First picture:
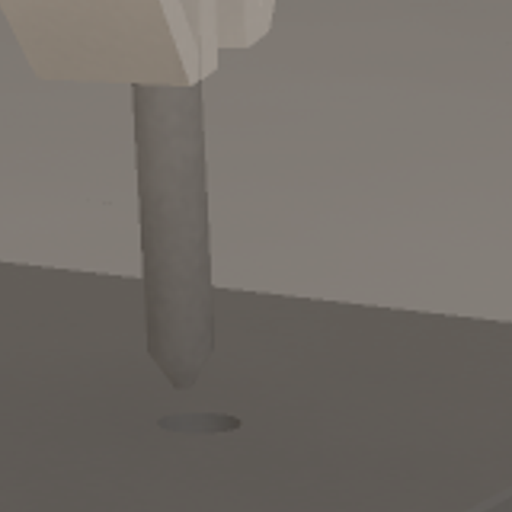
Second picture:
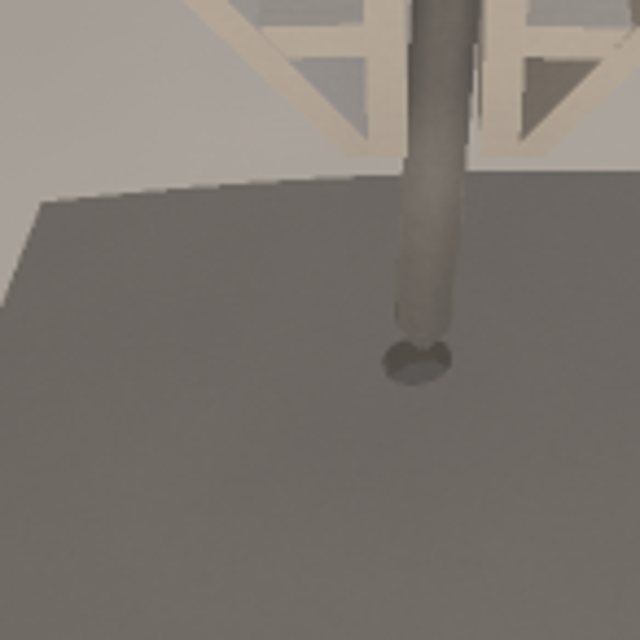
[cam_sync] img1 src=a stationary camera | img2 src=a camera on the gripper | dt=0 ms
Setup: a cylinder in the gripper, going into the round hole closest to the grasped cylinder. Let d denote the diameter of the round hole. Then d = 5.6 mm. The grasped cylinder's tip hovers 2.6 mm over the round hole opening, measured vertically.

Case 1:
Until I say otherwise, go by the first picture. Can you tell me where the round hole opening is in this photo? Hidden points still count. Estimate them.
(199, 423)

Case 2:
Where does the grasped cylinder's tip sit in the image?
(183, 385)

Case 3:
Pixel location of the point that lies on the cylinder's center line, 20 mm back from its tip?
(167, 97)

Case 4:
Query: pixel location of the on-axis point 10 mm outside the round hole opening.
(200, 273)

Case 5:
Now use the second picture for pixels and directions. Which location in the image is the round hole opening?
(416, 360)

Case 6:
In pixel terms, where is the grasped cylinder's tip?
(422, 343)

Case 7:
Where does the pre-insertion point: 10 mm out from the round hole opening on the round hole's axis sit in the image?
(398, 268)

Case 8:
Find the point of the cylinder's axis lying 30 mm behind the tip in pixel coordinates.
(444, 22)

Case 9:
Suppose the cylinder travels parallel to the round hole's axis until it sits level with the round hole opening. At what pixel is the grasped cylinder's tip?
(426, 366)

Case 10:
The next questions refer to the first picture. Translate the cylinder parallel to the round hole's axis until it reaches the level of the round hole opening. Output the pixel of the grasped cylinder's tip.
(183, 424)

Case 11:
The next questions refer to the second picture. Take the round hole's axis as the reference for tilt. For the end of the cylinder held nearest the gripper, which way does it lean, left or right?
right

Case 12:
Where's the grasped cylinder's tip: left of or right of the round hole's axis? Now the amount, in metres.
right, 0.0007 m

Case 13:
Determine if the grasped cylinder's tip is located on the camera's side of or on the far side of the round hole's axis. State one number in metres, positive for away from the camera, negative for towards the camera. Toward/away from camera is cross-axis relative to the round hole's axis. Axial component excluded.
-0.0009

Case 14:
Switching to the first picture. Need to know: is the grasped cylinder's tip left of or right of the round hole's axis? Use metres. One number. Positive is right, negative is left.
-0.0011

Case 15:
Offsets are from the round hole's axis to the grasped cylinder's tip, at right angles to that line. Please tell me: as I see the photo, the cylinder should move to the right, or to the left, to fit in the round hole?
To the right

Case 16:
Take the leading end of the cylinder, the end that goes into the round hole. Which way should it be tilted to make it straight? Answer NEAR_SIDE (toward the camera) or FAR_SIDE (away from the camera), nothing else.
NEAR_SIDE
